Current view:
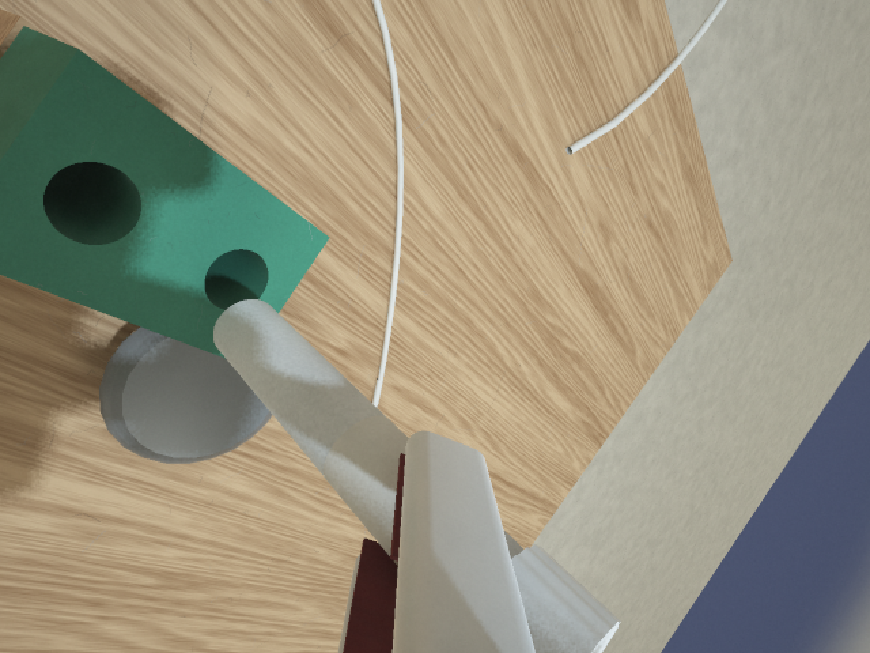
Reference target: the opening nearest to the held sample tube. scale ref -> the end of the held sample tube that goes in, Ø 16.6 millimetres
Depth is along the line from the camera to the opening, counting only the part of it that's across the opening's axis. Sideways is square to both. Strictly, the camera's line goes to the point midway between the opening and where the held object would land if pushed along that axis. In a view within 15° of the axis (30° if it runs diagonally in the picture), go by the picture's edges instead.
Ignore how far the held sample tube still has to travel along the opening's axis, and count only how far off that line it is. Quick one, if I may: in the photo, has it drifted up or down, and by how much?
Down, 7.6 mm
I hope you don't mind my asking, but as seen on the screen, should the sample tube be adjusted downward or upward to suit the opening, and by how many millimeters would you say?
Upward, 7.6 mm
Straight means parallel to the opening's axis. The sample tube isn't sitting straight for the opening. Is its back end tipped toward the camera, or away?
Away
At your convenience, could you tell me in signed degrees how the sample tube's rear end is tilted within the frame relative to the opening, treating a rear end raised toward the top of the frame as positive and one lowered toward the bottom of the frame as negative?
-2.3°
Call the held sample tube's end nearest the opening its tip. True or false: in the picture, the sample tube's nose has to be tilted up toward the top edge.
False
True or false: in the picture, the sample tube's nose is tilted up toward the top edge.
True
